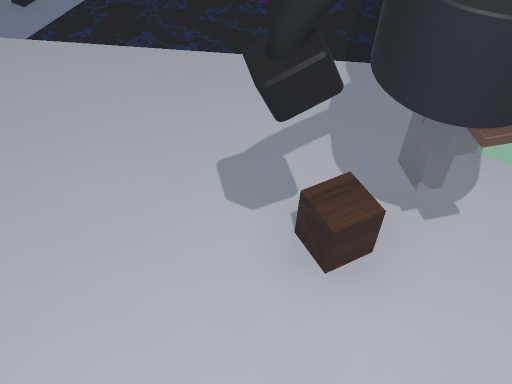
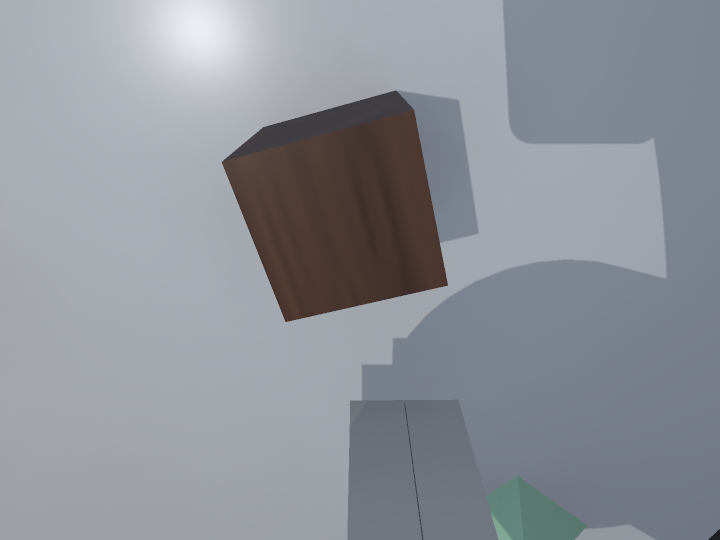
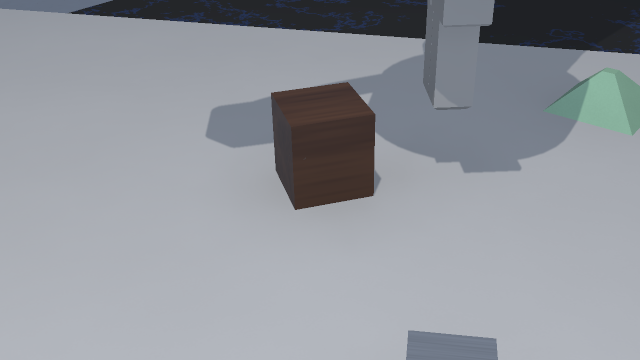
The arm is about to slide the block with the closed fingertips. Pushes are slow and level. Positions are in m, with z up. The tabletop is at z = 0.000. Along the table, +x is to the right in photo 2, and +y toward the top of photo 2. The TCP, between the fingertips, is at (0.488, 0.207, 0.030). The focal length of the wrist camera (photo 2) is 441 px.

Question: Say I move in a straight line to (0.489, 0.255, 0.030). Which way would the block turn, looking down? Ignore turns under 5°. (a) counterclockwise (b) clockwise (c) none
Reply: a
